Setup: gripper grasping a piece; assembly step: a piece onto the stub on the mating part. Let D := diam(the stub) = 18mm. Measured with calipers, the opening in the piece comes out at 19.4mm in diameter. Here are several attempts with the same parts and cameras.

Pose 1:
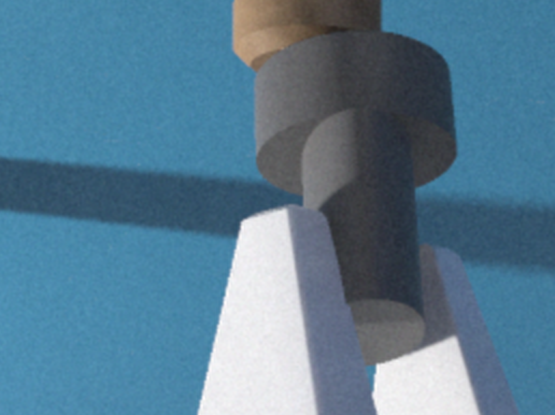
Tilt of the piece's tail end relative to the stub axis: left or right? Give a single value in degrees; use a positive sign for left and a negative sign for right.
-2
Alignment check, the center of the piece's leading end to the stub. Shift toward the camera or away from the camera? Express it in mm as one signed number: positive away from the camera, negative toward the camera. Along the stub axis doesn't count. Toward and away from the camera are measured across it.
2.4
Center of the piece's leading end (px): (351, 82)

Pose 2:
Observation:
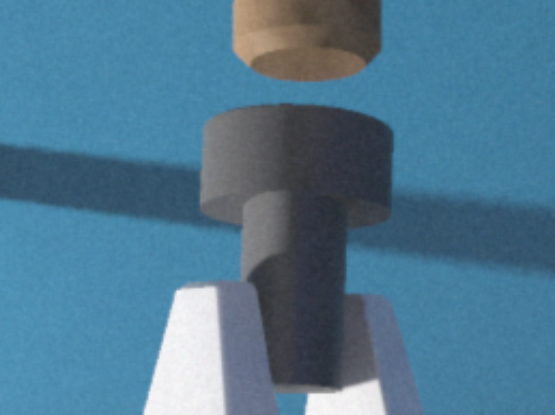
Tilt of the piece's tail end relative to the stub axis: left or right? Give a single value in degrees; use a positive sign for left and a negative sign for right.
2
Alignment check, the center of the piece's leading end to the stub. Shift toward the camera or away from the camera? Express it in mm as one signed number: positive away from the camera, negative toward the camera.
-2.2
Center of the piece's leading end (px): (298, 131)

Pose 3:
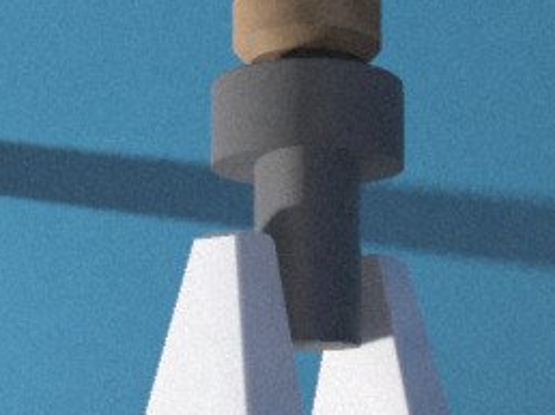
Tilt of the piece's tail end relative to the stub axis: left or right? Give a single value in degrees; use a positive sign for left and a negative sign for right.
0
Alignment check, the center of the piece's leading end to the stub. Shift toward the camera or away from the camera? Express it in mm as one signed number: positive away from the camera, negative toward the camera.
0.0
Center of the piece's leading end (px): (307, 86)

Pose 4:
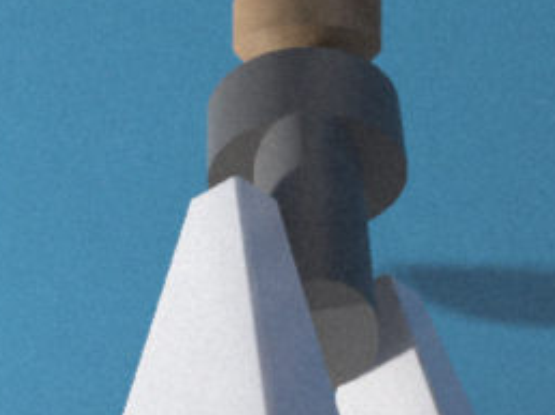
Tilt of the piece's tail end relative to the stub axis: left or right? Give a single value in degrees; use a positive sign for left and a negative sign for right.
-3
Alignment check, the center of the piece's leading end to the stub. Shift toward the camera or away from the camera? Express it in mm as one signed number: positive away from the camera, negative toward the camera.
0.2
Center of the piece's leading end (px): (303, 112)

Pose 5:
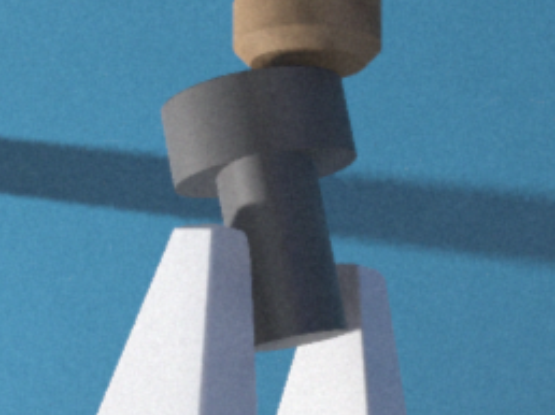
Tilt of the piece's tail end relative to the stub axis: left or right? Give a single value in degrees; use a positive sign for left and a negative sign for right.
-11
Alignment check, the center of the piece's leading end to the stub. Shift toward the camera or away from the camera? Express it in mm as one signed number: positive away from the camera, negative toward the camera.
-5.8
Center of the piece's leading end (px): (251, 96)

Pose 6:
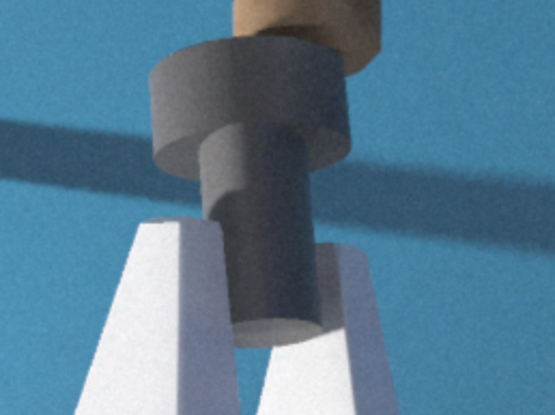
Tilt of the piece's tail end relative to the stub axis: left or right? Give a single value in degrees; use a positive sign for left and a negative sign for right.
-5
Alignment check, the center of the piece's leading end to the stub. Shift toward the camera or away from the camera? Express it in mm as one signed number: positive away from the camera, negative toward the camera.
2.3
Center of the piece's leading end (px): (247, 73)

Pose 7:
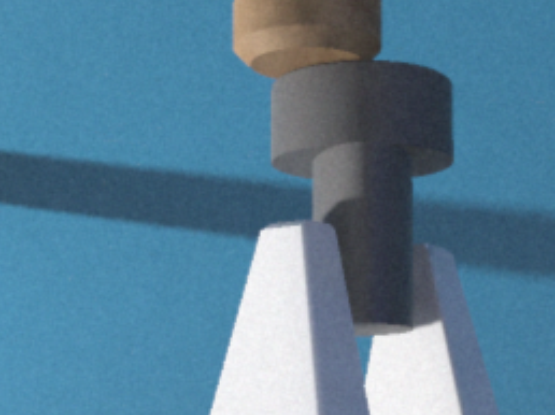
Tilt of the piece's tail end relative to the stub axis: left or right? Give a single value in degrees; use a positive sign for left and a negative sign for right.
0
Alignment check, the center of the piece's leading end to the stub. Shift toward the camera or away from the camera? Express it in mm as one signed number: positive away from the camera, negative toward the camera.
-8.8
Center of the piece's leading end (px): (361, 86)

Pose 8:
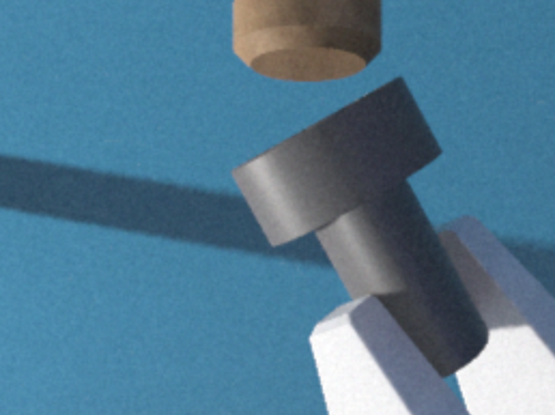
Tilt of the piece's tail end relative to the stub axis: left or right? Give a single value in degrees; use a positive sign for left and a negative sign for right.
-29
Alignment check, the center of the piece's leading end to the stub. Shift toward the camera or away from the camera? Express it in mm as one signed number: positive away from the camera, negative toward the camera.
2.0
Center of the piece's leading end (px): (315, 123)
